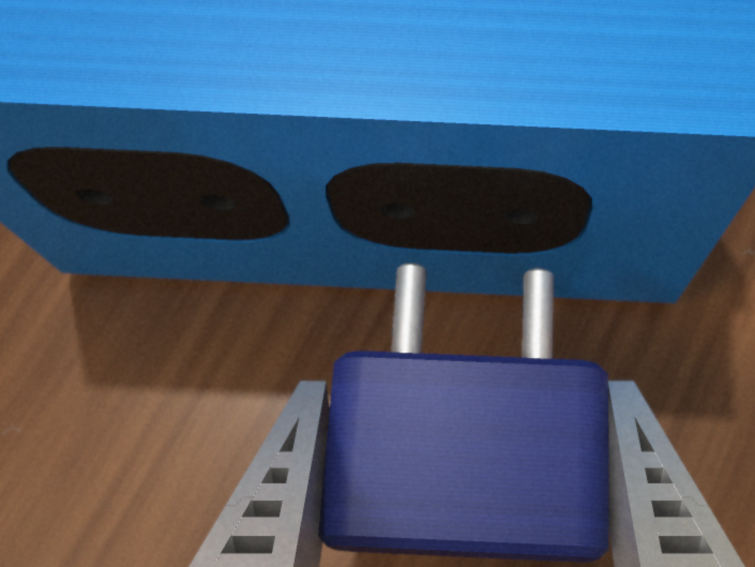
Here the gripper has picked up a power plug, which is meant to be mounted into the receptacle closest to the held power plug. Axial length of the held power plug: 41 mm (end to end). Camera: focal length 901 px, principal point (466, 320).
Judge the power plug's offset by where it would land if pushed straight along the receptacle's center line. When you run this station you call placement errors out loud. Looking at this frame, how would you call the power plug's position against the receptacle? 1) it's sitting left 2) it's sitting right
2
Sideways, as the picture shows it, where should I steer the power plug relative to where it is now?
Further left
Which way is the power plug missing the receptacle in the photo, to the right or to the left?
It's missing it to the right.
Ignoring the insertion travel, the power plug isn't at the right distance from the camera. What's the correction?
Move it farther from the camera.
